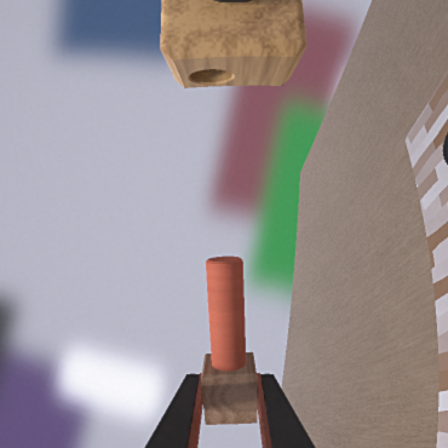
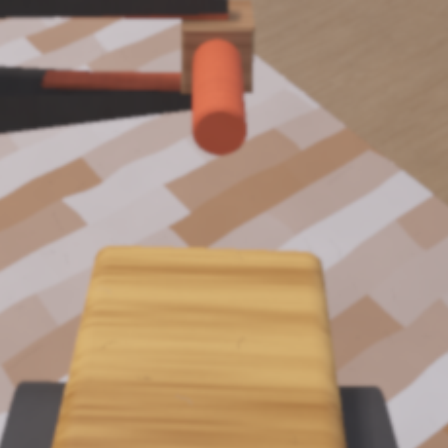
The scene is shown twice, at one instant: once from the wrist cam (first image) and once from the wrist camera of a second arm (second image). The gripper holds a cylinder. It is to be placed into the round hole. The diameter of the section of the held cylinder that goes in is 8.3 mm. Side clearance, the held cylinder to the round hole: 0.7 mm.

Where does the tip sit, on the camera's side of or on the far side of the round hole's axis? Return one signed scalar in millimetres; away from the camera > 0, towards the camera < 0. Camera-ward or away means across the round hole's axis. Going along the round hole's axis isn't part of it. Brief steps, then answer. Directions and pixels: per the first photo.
The first photo: tip at x=224, y=258, round hole at x=211, y=77
The second photo: tip at x=219, y=133, round hole at x=230, y=305
Let g be the gap along the axis, d the offset away from the first photo's camera, and s the offset to the right in the first photo
s ≈ 1.6 mm
In the first photo it looks 38.4 mm out along the axis: 0.94 g + 0.34 d = 38.4
In the second photo it looks -1.9 mm across the axis (right is positive): 1.0 d + 0.03 s = -1.9
Solving: g = 41.6 mm, d = -1.9 mm
=> -1.9

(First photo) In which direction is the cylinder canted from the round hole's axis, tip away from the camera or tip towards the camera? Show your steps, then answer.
If it were straight, the cylinder would be seen about 101° from end-on
It's seen about 99° from end-on
Its rear end leans 101 - 99 = 2° towards the camera, so its tip points away from the camera
=> Away
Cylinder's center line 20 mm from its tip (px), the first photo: x=228, y=342
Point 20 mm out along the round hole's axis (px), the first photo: x=213, y=161
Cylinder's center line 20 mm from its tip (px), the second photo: x=217, y=75
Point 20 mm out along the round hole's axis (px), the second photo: x=231, y=204
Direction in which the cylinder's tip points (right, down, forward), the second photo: [-0.03, 0.41, -0.91]
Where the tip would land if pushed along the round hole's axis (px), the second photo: x=212, y=317
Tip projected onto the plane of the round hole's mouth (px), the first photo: x=218, y=74
